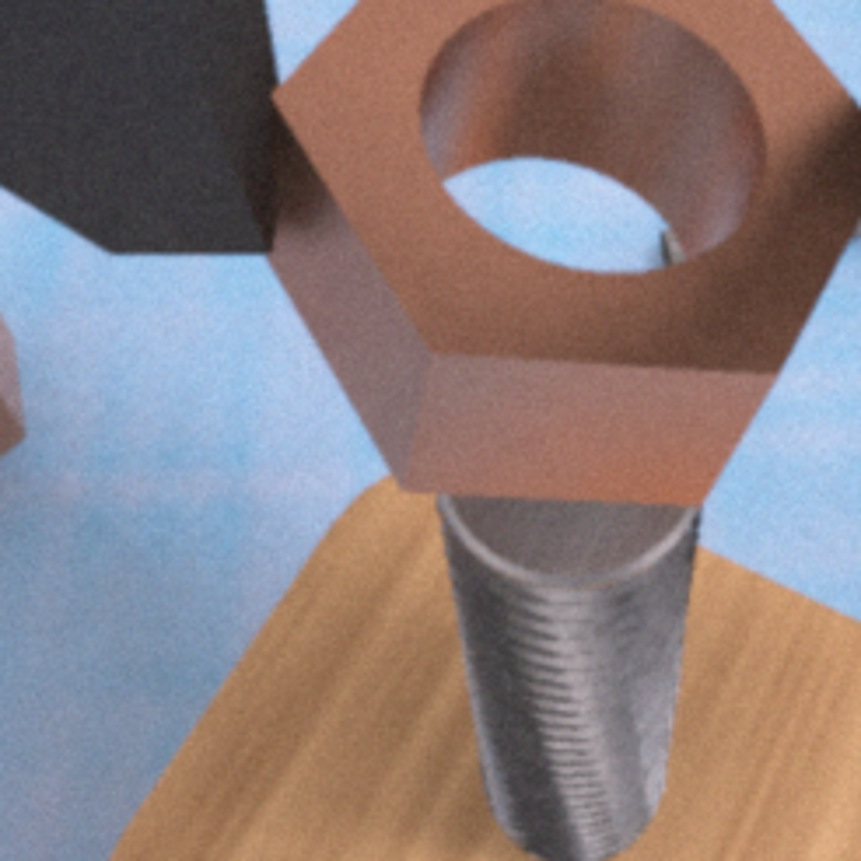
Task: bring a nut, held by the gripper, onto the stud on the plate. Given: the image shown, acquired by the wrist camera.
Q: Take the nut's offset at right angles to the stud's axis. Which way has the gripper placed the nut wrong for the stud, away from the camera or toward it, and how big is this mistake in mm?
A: Away from the camera, 4 mm.
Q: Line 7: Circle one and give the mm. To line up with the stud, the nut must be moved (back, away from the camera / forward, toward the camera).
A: Forward, toward the camera, 4 mm
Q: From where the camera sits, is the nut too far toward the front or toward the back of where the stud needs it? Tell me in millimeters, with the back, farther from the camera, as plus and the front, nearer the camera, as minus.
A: +4 mm
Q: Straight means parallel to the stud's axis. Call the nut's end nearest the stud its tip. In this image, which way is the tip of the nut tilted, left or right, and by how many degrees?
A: Left, 11 degrees
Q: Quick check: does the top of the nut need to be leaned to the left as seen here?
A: Yes.
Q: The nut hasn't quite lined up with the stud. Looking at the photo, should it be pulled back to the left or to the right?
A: It should be pulled back to the right.
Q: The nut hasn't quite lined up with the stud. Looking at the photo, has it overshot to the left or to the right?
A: It has overshot to the left.
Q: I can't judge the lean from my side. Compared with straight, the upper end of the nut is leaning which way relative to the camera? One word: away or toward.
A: toward
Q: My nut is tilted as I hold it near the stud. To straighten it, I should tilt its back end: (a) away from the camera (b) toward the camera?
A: a
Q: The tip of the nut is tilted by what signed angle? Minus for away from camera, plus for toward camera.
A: -2°
